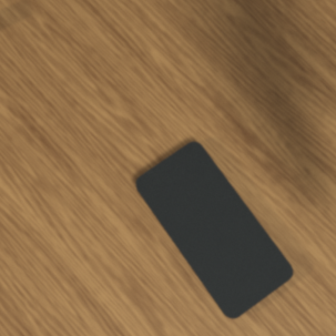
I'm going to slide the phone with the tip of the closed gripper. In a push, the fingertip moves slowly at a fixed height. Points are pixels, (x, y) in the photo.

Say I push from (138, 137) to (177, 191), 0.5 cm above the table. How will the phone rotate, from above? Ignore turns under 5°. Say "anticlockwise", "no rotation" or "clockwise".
no rotation
